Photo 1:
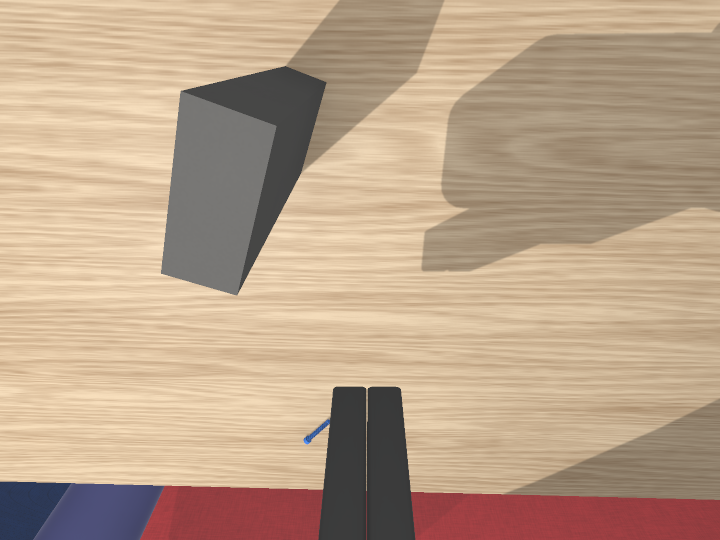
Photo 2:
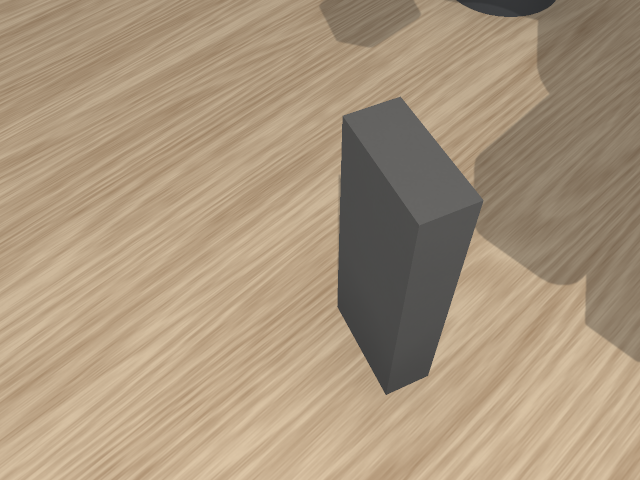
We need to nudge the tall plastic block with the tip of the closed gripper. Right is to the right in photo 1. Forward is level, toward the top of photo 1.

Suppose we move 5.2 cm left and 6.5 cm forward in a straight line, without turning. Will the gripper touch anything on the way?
Yes
